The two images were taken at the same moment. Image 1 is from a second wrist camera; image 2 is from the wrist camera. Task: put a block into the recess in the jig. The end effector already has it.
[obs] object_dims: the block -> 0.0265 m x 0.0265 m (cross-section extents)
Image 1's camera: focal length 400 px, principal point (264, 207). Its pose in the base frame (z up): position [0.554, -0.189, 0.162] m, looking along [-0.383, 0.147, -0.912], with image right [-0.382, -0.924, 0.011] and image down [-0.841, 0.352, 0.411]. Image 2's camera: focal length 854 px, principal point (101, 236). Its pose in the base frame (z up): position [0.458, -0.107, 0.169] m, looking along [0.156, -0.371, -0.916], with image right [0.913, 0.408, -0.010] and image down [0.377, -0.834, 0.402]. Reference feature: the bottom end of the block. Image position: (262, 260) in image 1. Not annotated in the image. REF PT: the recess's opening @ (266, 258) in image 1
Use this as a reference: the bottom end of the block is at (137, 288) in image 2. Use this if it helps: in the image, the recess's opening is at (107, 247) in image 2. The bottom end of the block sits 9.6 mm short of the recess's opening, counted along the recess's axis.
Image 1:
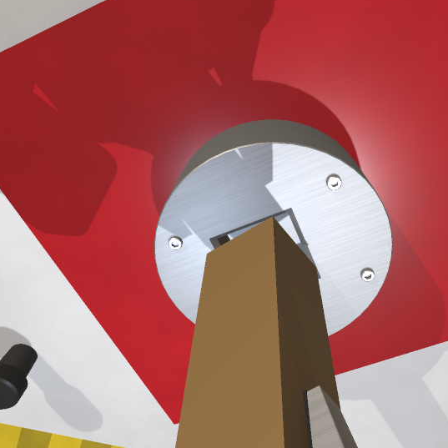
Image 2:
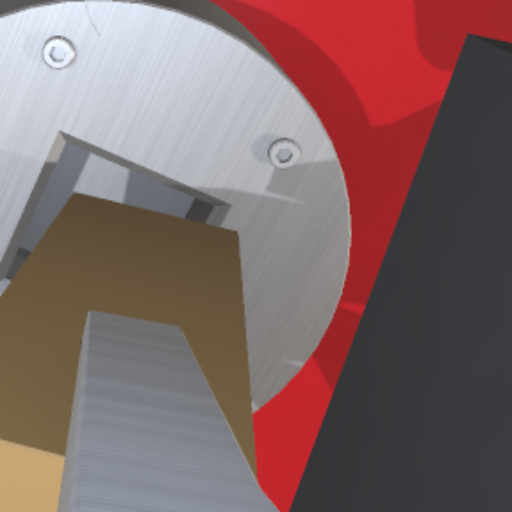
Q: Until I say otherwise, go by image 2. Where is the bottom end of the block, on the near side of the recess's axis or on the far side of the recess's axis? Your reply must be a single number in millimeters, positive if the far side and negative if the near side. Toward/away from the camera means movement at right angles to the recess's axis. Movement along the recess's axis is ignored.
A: 3.0
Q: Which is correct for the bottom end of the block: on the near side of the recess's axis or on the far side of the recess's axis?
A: far side
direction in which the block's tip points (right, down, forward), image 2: [0.13, -0.28, 0.95]
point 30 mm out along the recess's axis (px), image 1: (268, 312)
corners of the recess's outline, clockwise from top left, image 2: (65, 145), (215, 210), (145, 340), (3, 283)
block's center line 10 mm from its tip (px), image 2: (131, 310)
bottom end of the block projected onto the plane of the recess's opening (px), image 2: (135, 262)
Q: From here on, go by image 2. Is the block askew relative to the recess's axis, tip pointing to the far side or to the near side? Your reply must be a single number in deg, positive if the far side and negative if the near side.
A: 8
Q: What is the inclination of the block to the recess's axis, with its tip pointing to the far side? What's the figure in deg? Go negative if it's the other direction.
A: 8
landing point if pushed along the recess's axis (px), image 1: (262, 246)
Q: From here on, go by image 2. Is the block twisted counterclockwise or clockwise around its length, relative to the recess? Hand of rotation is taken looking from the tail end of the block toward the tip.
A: counterclockwise
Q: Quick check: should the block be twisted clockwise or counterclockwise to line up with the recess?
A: clockwise
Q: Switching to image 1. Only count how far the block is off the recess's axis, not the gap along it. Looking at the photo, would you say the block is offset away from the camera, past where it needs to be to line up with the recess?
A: No
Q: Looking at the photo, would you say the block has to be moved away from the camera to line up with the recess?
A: Yes
